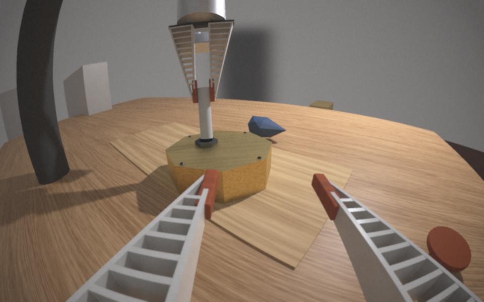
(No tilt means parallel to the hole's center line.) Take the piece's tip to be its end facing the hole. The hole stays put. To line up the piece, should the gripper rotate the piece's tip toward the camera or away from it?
Rotate the tip 11° away from the camera.
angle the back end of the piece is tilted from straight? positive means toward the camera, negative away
-11°
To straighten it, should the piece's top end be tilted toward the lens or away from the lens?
Toward the lens, 11 degrees.
